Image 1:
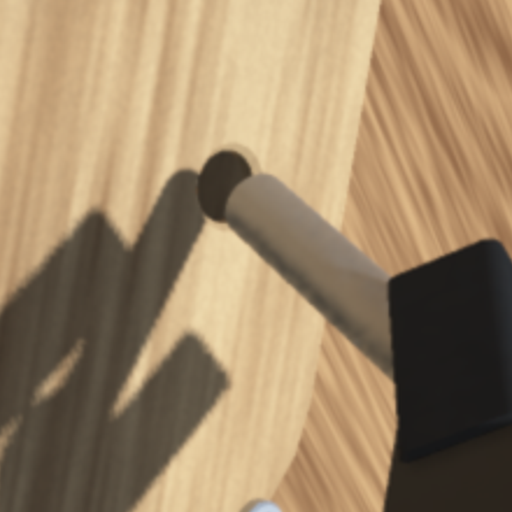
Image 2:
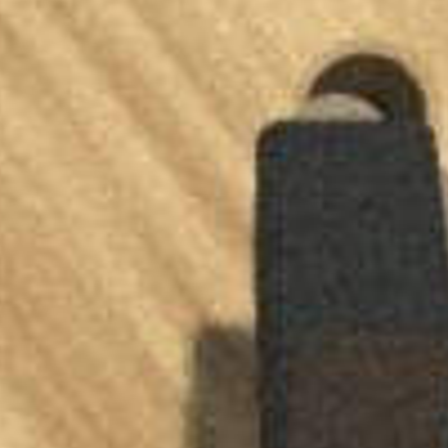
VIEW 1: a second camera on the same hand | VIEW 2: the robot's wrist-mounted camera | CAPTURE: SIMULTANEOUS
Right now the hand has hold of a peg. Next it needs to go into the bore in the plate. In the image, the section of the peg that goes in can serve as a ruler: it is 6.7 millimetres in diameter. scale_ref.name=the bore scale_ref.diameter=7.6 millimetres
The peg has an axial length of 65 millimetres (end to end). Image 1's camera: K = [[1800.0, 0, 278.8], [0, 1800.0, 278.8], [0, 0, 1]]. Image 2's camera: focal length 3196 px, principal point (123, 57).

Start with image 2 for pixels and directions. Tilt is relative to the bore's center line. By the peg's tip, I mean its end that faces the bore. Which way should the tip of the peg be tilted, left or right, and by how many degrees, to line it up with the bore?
Right, 9 degrees
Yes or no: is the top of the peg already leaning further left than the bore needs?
no
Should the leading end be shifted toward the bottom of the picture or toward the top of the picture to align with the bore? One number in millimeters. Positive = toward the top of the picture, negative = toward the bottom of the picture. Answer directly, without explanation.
+3.5
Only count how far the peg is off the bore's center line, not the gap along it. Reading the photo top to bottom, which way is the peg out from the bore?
Toward the bottom
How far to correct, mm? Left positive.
-2.8 mm
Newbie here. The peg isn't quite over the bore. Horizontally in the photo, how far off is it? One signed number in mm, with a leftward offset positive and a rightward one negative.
+2.8 mm
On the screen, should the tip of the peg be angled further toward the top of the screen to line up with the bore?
No
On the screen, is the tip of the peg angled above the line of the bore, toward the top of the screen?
Yes
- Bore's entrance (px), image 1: (230, 187)
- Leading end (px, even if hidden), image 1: (251, 201)
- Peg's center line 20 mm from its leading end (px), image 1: (362, 301)
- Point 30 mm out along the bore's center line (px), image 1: (446, 221)
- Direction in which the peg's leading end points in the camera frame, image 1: [-0.50, -0.48, 0.72]
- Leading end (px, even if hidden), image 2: (331, 148)
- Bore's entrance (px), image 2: (367, 111)
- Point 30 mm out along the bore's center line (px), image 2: (412, 25)
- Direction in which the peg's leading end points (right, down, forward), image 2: [-0.16, -0.18, 0.97]
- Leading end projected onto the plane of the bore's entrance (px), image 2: (321, 167)
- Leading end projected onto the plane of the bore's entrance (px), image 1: (196, 192)
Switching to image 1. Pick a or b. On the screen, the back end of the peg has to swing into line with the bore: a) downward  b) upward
b
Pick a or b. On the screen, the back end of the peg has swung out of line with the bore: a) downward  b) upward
a
